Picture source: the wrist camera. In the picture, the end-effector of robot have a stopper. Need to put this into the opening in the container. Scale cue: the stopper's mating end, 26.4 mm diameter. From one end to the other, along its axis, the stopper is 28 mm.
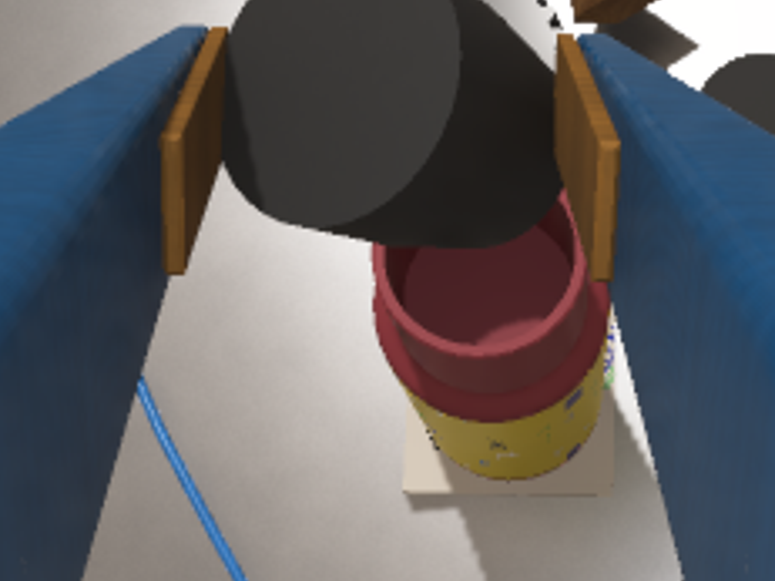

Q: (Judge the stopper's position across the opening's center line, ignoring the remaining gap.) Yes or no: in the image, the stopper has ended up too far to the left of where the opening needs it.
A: No
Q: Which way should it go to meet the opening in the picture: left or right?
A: Left
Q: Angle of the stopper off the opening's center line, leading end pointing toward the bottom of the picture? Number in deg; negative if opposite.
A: -2.5
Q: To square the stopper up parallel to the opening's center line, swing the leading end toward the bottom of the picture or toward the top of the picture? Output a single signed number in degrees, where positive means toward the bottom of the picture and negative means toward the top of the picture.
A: +2.5
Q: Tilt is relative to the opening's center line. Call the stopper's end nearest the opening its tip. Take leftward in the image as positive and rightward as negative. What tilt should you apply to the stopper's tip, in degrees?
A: 27.1°
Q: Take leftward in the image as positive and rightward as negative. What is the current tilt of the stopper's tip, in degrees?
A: -27.1°
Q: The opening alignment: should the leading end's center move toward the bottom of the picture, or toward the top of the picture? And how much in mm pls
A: Up, 3 mm
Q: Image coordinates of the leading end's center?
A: (484, 146)
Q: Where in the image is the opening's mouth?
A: (479, 251)
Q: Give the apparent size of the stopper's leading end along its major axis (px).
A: 206 px
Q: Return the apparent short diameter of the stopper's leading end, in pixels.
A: 171 px
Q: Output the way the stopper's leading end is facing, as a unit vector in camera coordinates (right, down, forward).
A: [0.52, 0.27, 0.81]
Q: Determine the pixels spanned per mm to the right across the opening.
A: 7.2
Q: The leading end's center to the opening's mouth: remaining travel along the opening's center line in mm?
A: Unclear from nearly end-on: about 47 to 71 mm. A side view would help.
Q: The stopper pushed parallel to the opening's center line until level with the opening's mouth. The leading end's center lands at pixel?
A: (506, 274)
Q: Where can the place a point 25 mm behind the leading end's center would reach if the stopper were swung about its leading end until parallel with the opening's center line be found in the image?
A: (470, 62)
